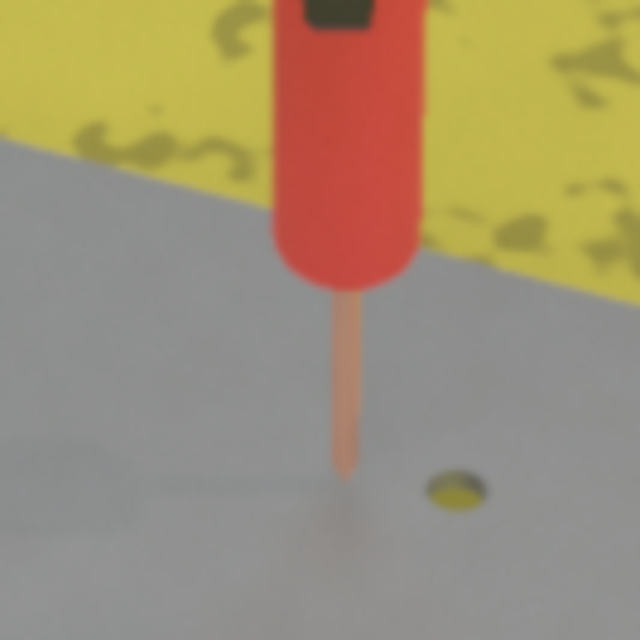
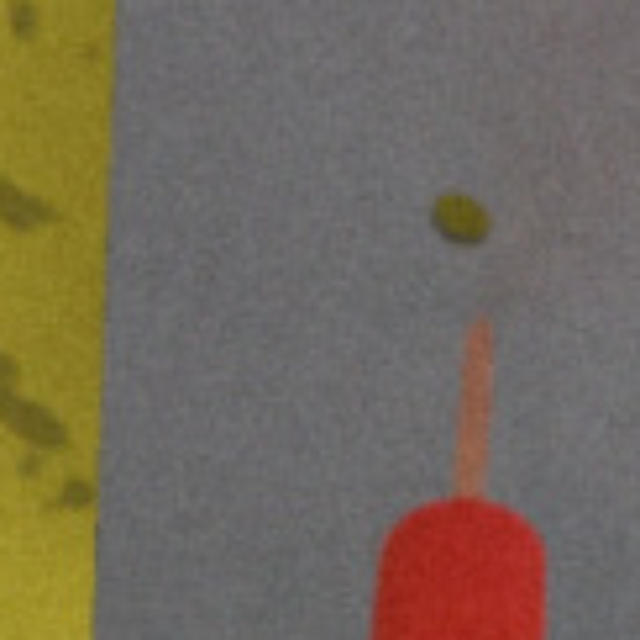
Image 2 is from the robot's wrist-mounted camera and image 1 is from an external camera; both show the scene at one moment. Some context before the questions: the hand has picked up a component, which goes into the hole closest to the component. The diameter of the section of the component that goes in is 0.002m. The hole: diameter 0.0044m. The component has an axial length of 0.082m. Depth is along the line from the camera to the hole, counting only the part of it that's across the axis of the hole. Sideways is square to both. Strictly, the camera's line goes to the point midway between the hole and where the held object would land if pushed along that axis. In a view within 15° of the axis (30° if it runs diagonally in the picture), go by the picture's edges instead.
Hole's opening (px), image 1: (456, 490)
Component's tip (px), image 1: (344, 481)
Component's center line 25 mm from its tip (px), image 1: (346, 275)
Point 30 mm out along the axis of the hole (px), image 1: (470, 154)
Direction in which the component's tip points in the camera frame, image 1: [0.04, 0.67, 0.74]
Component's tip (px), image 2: (481, 316)
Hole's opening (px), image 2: (459, 220)
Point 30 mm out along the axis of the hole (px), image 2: (305, 464)
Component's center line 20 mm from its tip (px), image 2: (470, 471)
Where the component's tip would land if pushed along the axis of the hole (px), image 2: (482, 315)
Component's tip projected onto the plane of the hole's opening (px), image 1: (344, 483)
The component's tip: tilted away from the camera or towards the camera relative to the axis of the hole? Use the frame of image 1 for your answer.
Away
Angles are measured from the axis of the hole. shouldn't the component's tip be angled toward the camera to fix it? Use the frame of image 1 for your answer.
yes
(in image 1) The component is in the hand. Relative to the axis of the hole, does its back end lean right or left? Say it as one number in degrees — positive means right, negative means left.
-1
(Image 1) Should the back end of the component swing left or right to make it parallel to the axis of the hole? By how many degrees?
1° right
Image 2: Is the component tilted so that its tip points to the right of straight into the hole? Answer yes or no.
no
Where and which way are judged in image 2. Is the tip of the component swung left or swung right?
It's swung left.
